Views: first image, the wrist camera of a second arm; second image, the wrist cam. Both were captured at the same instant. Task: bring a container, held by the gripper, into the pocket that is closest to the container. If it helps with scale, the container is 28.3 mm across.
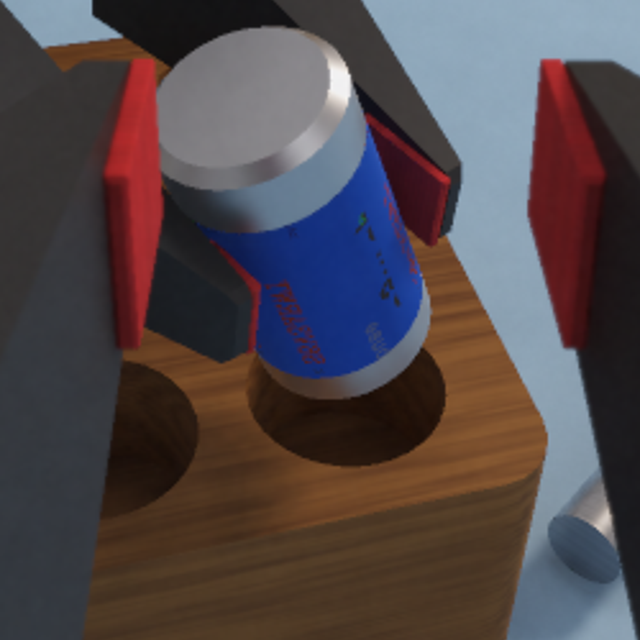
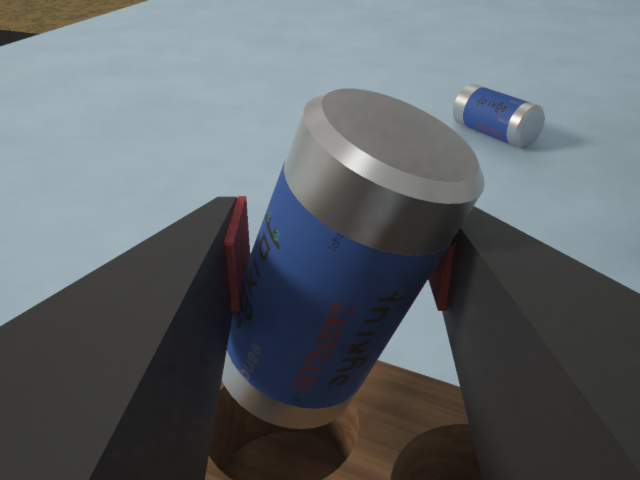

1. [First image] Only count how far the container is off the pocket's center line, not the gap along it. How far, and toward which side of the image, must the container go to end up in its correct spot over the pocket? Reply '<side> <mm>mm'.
right 1mm
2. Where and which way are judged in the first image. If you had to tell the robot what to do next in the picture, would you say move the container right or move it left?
I'd say move it right.
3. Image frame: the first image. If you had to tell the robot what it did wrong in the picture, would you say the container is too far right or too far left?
I'd say it's too far left.
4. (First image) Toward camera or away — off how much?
1 mm toward the camera.
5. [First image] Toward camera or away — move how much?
1 mm away from the camera.
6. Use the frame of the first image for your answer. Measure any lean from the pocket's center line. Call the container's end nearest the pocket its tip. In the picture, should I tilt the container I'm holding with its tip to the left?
Yes
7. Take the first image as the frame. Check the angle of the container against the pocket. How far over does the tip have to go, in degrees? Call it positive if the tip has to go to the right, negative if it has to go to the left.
-16°
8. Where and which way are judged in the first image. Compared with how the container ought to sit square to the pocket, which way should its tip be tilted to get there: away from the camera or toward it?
Toward it
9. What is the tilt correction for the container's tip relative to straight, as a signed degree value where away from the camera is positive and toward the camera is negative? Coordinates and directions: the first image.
-12°
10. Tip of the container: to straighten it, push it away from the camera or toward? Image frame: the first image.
Toward
